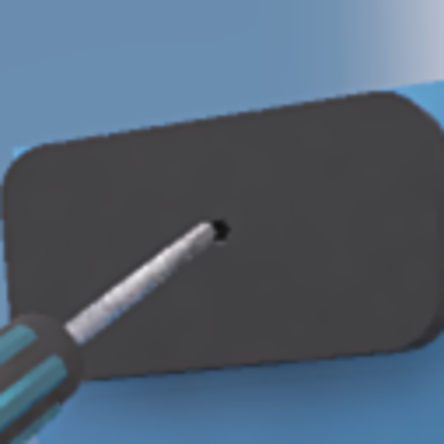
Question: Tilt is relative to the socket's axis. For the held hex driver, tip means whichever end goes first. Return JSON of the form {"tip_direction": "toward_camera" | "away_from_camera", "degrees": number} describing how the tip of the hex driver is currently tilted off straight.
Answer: {"tip_direction": "away_from_camera", "degrees": 7}
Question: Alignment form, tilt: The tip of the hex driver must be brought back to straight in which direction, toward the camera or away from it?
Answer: The tip must be brought back 7° toward the camera.
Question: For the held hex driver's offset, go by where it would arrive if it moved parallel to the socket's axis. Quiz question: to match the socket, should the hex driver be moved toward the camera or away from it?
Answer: Away from it
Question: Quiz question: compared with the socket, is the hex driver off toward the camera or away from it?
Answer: Toward it
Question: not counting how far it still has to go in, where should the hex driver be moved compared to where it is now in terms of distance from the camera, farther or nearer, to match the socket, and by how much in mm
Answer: farther, 1 mm
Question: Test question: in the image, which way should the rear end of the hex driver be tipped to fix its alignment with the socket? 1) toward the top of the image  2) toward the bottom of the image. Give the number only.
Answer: 1
